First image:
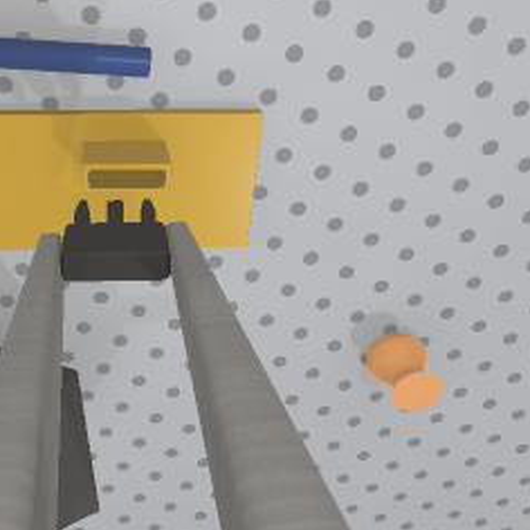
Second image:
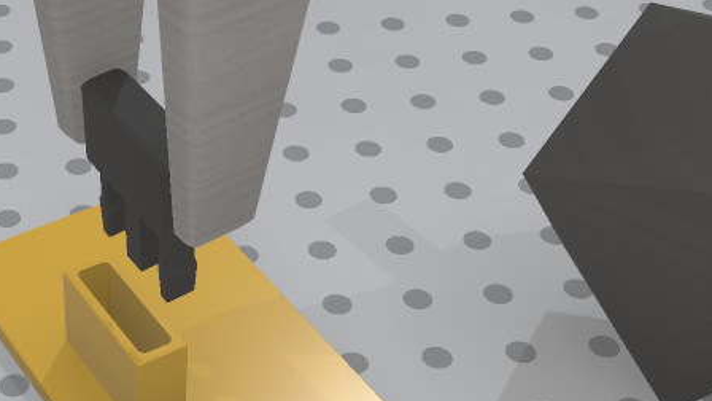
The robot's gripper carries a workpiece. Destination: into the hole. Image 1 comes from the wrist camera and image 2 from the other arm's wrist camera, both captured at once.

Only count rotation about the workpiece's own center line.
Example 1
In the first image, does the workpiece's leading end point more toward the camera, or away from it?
Away
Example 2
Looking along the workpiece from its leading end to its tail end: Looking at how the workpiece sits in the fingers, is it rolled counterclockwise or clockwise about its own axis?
Counterclockwise
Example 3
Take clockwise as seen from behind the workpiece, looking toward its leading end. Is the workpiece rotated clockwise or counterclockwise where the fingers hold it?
Clockwise
